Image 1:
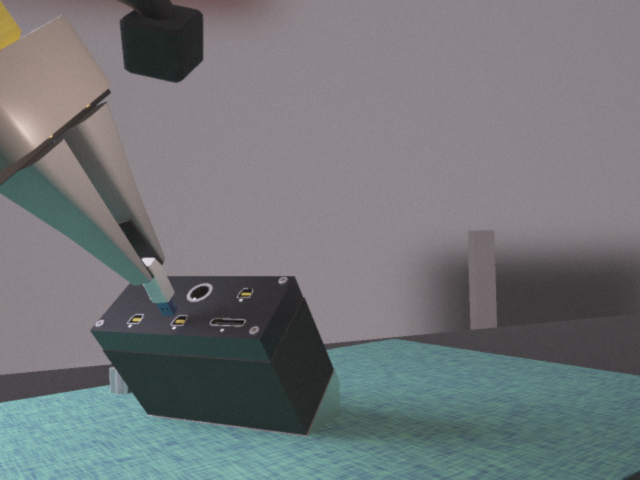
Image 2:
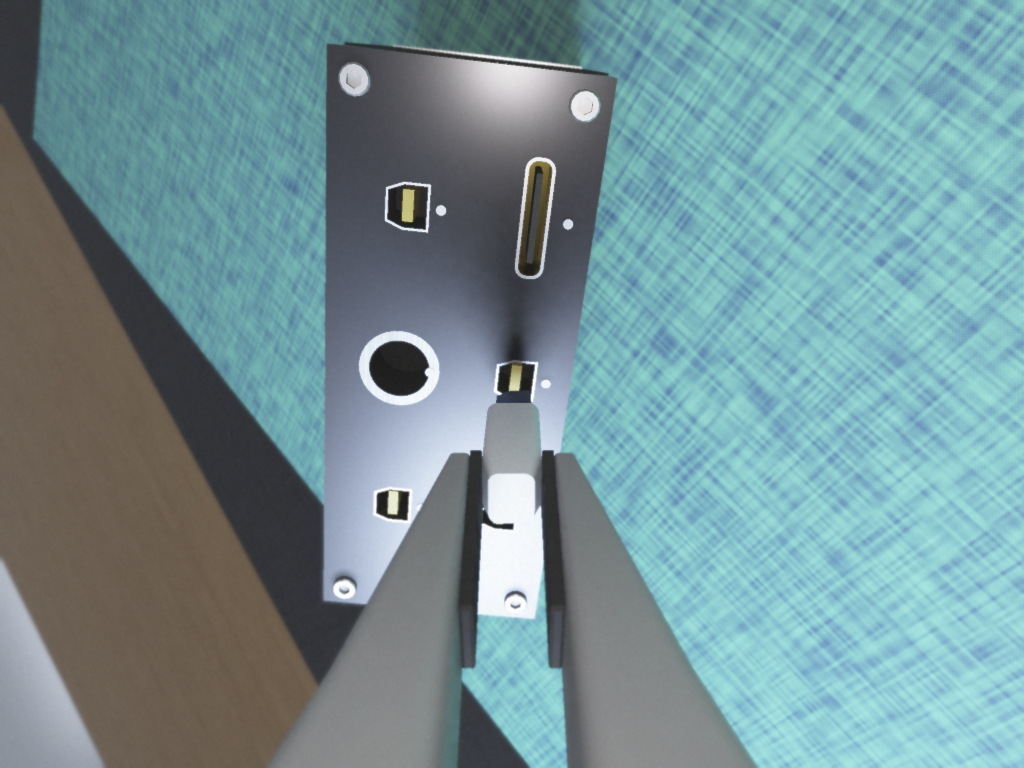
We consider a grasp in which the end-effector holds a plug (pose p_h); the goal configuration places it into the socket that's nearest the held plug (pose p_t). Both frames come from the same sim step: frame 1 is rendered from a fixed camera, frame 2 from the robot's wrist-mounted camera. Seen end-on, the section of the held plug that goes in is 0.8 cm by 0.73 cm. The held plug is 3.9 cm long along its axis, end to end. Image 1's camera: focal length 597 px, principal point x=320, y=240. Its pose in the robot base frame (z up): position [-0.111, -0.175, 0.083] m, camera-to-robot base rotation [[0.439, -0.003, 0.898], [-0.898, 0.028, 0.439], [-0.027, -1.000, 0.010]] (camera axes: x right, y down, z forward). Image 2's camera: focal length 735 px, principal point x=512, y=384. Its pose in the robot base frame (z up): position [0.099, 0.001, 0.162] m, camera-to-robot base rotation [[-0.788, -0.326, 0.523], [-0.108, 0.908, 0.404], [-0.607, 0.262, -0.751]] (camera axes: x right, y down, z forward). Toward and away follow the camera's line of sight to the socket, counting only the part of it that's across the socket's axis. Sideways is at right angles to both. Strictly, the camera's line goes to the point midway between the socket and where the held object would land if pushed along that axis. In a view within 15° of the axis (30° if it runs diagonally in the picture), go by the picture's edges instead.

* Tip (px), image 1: x=170, y=312
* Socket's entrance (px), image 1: x=179, y=320
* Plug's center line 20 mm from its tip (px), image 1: x=158, y=287
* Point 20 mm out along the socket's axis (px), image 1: x=166, y=296
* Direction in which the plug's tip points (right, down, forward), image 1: [0.23, 0.80, 0.55]
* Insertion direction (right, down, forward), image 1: [0.29, 0.79, 0.54]
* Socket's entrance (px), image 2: x=515, y=380
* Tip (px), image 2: x=513, y=407
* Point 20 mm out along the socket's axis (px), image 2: x=515, y=421
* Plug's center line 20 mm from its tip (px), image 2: x=512, y=447
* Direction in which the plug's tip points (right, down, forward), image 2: [0.01, -0.35, 0.94]
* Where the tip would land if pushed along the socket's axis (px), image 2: x=513, y=393
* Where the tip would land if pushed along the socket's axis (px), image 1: x=175, y=320
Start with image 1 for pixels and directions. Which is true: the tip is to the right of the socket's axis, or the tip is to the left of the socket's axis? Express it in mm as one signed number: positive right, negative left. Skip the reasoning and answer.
-2
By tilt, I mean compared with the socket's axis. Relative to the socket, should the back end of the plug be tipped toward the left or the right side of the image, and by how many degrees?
Toward the left side, 2.9 degrees
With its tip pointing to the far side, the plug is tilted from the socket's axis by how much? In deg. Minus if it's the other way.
1.9
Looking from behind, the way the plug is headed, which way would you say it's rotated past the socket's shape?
Counterclockwise.
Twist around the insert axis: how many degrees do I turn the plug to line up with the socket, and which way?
6.2°, clockwise
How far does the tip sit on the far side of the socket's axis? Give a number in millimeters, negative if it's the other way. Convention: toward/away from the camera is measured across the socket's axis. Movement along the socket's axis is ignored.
3
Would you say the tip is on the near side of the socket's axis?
No
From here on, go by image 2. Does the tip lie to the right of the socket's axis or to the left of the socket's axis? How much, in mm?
0 mm
